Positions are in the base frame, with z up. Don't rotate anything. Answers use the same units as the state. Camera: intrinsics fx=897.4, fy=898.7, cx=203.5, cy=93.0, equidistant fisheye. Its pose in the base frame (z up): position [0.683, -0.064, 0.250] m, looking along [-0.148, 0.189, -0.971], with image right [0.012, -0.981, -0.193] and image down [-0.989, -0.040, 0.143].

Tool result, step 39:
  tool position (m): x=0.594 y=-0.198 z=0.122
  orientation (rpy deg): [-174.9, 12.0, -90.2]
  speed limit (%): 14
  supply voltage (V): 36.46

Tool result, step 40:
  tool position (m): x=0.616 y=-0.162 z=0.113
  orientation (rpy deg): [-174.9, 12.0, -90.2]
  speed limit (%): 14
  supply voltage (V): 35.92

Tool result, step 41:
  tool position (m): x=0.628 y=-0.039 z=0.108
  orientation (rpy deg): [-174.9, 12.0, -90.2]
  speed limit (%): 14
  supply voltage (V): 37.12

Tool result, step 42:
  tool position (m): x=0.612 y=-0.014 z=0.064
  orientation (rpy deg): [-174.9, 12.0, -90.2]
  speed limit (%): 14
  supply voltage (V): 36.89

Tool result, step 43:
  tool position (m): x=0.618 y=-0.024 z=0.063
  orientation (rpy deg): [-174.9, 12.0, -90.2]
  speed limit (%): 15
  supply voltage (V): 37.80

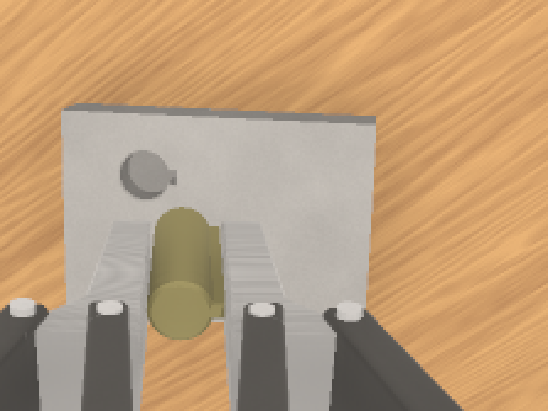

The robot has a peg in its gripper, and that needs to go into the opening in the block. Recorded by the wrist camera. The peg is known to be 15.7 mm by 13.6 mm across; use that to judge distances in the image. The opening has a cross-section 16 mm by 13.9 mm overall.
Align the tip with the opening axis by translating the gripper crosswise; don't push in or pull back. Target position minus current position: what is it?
x=0.005 y=0.018 z=0.000
